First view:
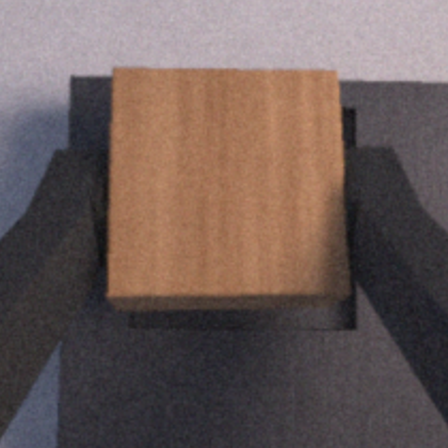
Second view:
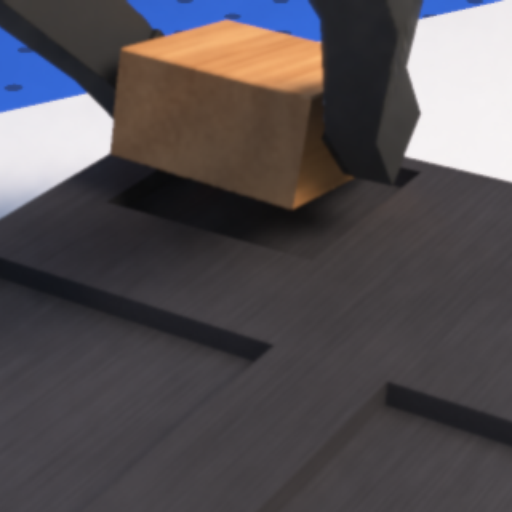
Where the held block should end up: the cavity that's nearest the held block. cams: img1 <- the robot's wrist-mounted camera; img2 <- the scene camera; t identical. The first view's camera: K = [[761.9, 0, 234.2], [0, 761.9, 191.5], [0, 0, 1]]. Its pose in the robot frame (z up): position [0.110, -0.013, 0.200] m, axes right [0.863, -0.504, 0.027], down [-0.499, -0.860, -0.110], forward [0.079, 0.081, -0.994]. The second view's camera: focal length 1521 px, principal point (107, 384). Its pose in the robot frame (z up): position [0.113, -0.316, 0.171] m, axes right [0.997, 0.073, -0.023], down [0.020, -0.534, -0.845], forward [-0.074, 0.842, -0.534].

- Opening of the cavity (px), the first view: (244, 215)
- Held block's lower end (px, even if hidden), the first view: (221, 206)
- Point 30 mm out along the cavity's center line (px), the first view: (250, 203)
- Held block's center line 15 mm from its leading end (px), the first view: (225, 188)
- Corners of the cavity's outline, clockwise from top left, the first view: (134, 103), (355, 107), (357, 330), (128, 328)
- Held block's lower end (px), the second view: (249, 160)
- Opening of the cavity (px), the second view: (266, 186)
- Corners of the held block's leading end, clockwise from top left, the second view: (112, 155), (213, 118), (380, 164), (291, 209)
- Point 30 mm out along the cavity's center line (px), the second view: (270, 57)
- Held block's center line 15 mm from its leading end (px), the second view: (259, 94)
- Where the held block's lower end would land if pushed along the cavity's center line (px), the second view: (248, 179)
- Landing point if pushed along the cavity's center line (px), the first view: (221, 208)

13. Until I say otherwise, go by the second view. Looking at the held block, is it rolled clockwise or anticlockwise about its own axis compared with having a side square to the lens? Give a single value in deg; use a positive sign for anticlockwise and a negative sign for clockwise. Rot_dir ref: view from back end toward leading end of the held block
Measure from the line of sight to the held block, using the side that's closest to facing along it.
-26

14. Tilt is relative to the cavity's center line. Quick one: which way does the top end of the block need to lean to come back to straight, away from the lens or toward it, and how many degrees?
Toward the lens, 7°

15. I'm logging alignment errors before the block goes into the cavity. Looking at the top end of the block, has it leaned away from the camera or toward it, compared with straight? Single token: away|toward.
away

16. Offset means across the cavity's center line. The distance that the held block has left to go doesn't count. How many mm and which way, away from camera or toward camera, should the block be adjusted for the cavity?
4.0 mm toward the camera.

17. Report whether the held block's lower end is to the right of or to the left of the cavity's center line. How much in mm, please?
3.9 mm left

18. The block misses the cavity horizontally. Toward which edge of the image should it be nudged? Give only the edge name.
right

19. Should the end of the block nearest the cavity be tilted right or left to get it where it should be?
right

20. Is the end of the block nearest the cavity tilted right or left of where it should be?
left

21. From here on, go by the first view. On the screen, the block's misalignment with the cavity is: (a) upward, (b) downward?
(a) upward

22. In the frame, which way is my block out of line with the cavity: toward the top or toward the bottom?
top
